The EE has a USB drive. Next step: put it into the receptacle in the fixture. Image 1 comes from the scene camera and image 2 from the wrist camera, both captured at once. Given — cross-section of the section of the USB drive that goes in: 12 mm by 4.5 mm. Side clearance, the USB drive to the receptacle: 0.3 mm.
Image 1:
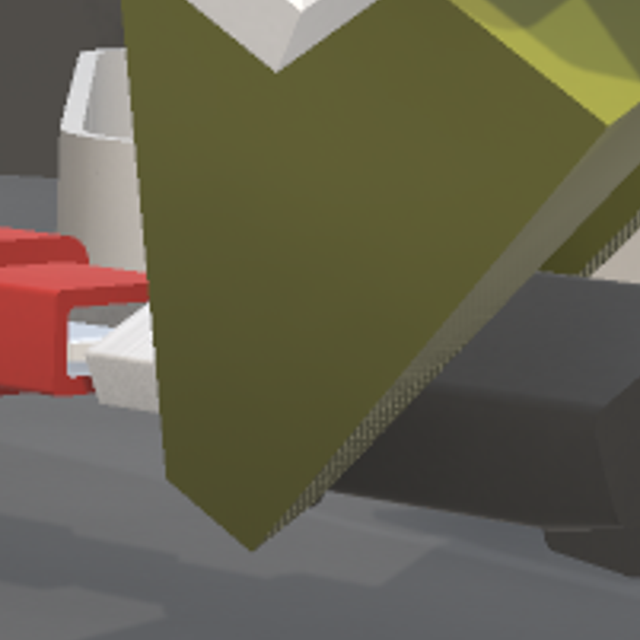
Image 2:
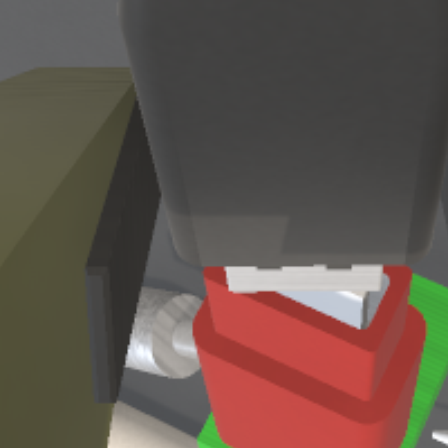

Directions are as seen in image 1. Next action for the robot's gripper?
Twist the USB drive 25.5 degrees clockwise, as seen from its back end. Then guide it straight in.
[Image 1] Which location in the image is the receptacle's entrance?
(126, 337)
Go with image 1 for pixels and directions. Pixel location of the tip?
(141, 338)
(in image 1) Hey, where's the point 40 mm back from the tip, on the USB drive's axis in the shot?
(583, 403)
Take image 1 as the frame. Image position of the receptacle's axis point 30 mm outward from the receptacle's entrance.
(449, 385)
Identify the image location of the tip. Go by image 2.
(304, 266)
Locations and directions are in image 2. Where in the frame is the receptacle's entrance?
(307, 272)
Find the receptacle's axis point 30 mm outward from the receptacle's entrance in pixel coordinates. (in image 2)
(302, 85)
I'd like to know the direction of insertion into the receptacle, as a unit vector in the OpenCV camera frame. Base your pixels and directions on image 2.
[0.03, 0.48, 0.88]
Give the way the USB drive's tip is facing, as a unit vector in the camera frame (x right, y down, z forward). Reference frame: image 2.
[0.03, 0.48, 0.88]
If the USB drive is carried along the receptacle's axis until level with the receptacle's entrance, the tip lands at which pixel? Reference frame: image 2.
(304, 272)
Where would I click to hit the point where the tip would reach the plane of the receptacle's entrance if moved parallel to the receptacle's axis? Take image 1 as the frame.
(128, 336)
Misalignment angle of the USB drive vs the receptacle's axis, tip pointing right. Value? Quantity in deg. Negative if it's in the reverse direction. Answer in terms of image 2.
0.0
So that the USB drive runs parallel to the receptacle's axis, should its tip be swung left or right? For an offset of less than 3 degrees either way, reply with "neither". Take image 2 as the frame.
neither
